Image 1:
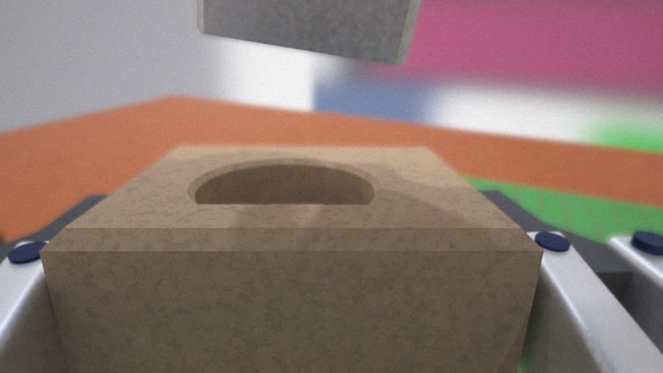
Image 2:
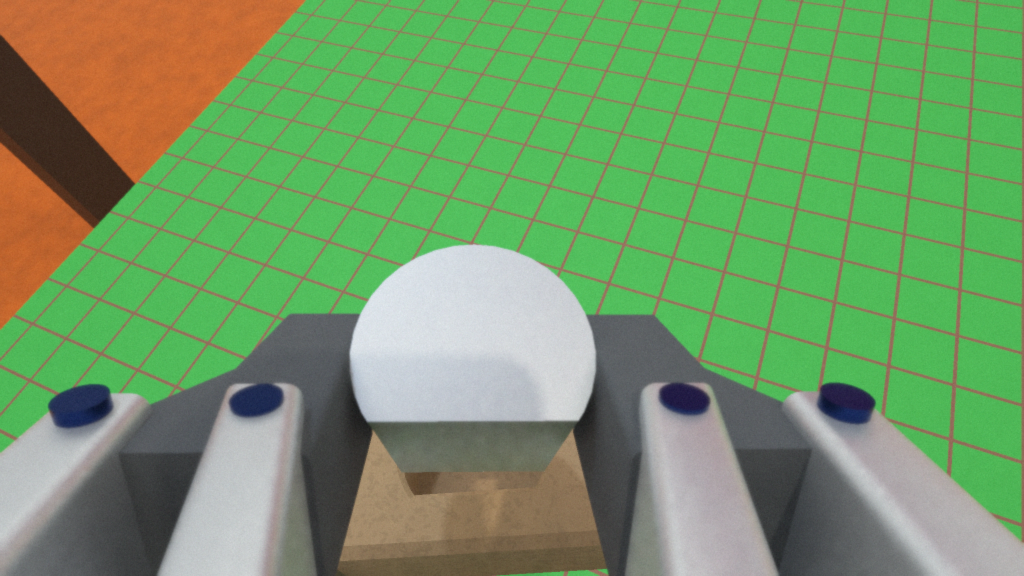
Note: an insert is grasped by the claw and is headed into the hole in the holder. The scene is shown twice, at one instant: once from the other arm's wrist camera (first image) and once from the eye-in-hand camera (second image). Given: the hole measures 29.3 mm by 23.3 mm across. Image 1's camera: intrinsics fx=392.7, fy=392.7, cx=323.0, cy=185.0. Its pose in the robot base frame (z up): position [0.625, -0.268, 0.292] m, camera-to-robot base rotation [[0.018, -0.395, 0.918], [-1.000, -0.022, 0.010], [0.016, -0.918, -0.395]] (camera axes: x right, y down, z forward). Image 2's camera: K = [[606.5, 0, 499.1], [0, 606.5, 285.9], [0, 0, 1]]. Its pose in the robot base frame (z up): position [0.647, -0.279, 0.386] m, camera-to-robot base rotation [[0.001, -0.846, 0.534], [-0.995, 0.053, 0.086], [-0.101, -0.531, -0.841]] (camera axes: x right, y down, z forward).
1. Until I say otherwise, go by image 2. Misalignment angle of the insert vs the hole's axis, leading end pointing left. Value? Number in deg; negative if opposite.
4
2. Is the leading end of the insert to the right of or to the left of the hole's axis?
right
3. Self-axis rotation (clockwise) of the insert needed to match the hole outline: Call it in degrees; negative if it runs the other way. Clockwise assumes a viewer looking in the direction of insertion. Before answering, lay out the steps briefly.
Across its leading end, its midline runs from (389, 422) to (556, 421)
Matched to the hole, that would run from (389, 424) to (556, 419)
So it's rolled about 1° clockwise
So: -1
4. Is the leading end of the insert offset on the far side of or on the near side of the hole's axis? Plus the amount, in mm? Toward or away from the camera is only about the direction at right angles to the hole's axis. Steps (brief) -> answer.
Image 2: leading end at (473, 422), hole at (473, 446)
Image 1: leading end at (304, 38), hole at (286, 182)
Let g be the gap along the axis, d the offset away from image 2's camera, and s the offset to the right in image 2
s ≈ 1.5 mm
In image 2 it looks 3.6 mm out along the axis: 0.4 g + 0.92 d - 0.01 s = 3.6
In image 1 it looks 19.5 mm out along the axis: 0.95 g + 0.31 d + 0.08 s = 19.5
Solving: g = 22.3 mm, d = -5.8 mm
So: 5.8 mm to the near side
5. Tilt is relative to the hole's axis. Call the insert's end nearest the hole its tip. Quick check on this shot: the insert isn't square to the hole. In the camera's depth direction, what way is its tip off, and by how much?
Away from the camera, 13°
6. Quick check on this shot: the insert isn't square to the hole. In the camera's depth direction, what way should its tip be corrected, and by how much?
Toward the camera, 13°
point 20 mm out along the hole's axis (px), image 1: (284, 56)
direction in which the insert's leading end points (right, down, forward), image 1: [-0.15, 0.85, 0.50]
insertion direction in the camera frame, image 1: [-0.01, 0.95, 0.33]
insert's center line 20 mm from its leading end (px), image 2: (473, 388)
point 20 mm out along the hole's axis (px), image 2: (457, 402)
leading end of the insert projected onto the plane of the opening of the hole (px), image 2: (489, 469)
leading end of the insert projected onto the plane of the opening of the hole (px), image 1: (305, 193)
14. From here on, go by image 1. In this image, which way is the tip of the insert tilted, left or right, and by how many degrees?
Left, 7 degrees
